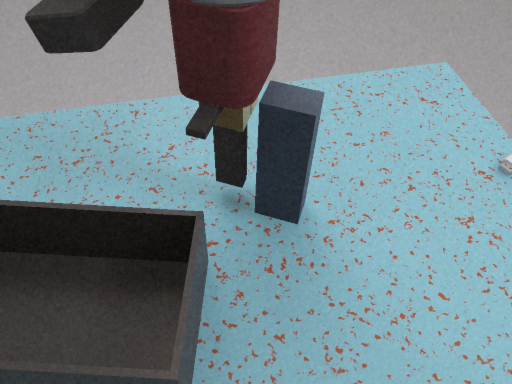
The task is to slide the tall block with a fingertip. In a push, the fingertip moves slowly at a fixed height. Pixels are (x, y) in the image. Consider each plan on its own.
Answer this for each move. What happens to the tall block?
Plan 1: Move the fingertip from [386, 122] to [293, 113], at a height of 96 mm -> It starts to tip over.
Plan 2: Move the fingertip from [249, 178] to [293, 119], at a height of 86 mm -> It starts to tip over.
